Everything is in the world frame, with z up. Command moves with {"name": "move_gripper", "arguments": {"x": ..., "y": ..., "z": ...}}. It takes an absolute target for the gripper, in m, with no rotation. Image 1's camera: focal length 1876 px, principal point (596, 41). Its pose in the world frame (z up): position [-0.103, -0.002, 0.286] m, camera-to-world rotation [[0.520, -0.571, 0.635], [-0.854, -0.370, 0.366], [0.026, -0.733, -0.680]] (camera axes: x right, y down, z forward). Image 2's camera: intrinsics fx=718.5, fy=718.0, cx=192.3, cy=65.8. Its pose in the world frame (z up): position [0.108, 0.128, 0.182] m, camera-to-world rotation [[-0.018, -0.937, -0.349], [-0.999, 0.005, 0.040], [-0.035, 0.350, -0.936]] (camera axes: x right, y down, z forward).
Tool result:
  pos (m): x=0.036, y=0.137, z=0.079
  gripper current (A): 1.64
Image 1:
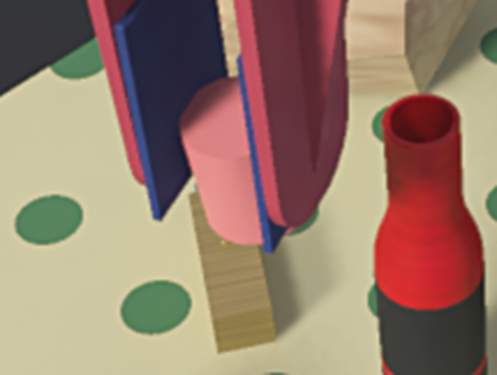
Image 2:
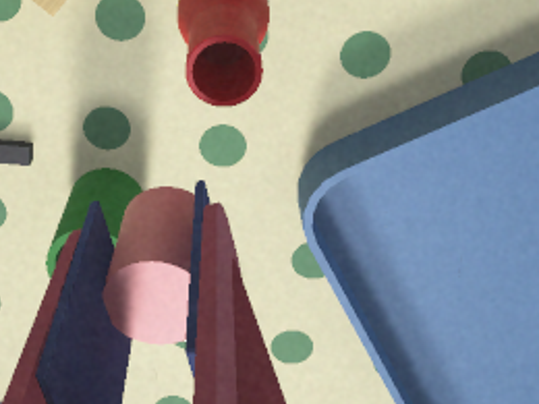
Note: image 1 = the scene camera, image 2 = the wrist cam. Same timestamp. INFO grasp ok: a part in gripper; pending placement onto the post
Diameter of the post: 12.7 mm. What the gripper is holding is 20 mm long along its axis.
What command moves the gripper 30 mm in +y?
{"name": "move_gripper", "arguments": {"x": 0.036, "y": 0.167, "z": 0.079}}
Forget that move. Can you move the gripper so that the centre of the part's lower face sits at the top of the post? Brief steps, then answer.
Now at x=0.036, y=0.137, z=0.079
Move by x=0.028, y=-0.010, z=-0.001
x: 0.036 + 0.028 = 0.064
y: 0.137 - 0.010 = 0.127
z: 0.079 - 0.001 = 0.078
Answer: {"name": "move_gripper", "arguments": {"x": 0.064, "y": 0.127, "z": 0.078}}
